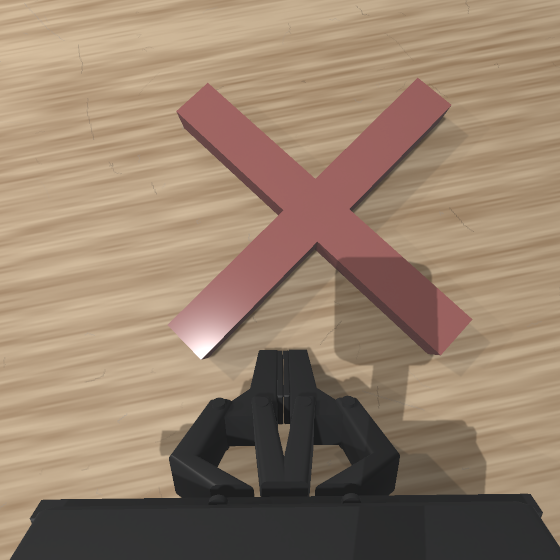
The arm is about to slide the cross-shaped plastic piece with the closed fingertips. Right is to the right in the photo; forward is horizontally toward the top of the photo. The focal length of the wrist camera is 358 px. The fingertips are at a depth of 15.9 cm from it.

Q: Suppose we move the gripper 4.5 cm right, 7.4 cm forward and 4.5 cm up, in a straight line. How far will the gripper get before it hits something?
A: All the way
